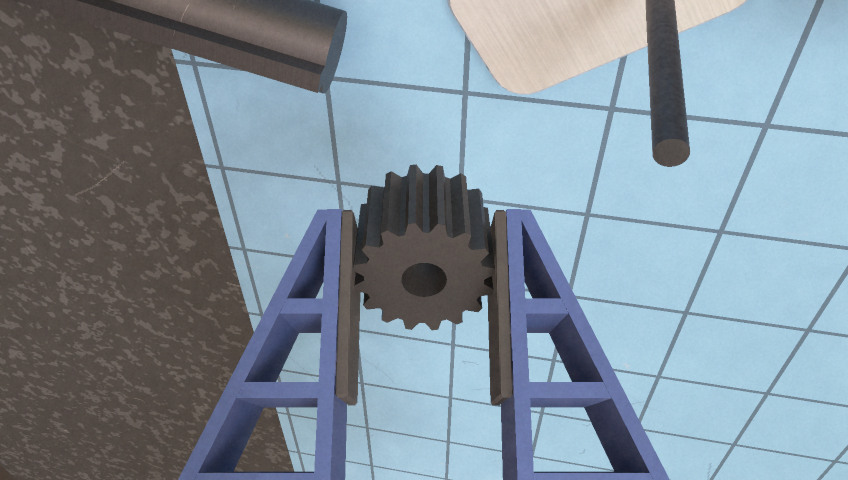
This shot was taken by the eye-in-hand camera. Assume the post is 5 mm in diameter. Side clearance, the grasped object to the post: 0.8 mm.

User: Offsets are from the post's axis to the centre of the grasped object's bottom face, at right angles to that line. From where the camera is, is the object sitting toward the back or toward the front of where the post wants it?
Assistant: back
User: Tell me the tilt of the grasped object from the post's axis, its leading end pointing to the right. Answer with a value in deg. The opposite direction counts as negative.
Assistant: -11
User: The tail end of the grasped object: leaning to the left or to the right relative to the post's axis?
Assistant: right
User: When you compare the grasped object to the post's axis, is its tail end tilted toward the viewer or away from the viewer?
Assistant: toward
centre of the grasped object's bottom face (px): [424, 218]
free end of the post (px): [671, 153]
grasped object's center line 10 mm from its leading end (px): [424, 258]
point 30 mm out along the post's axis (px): [683, 321]
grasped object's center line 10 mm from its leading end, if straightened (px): [411, 264]
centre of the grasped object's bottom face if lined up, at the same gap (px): [672, 164]
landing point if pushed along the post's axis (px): [426, 207]
